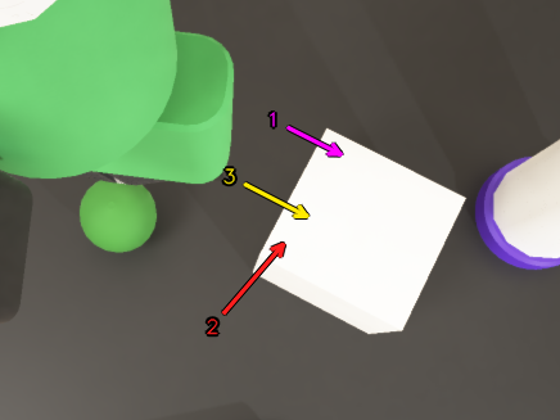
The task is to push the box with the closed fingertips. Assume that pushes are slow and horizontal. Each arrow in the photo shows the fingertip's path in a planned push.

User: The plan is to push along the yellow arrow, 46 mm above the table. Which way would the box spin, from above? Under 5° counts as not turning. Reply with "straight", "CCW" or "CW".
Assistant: straight
